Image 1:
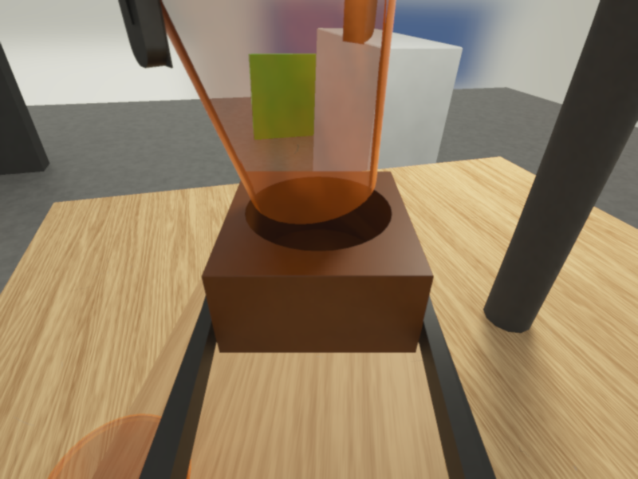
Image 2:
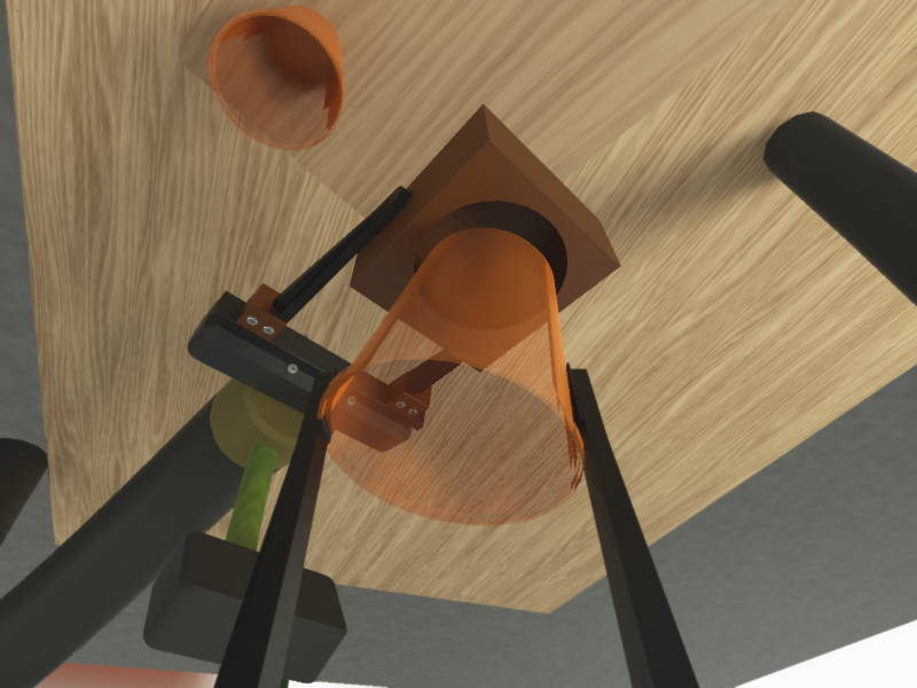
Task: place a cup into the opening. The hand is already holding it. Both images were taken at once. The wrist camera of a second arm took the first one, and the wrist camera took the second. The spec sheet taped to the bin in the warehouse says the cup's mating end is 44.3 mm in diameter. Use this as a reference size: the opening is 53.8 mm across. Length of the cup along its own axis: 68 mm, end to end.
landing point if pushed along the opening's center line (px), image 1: [312, 208]
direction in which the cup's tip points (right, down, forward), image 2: [0.19, -0.65, 0.74]

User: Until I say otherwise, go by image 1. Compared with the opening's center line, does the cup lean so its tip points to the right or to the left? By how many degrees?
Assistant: 8 degrees right

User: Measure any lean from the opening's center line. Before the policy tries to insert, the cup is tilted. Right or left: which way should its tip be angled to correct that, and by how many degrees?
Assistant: Left, 8 degrees
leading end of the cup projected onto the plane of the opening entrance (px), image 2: [485, 269]
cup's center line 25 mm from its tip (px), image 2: [475, 335]

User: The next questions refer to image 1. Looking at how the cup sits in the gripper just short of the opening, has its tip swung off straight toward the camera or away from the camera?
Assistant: Its tip has swung 8° away from the camera.

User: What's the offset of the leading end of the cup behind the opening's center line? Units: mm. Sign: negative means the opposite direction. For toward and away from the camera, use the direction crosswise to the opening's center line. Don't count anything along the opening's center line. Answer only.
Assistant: -0.4
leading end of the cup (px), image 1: [312, 182]
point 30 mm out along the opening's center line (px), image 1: [318, 126]
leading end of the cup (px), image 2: [487, 286]
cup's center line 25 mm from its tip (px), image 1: [300, 114]
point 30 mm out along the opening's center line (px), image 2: [497, 326]
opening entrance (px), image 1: [318, 207]
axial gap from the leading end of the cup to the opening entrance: 10.5 mm
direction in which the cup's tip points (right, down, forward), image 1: [0.14, 0.73, 0.67]
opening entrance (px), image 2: [490, 271]

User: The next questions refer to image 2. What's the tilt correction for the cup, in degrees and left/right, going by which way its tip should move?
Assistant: 12° left

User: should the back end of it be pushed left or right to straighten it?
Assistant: right
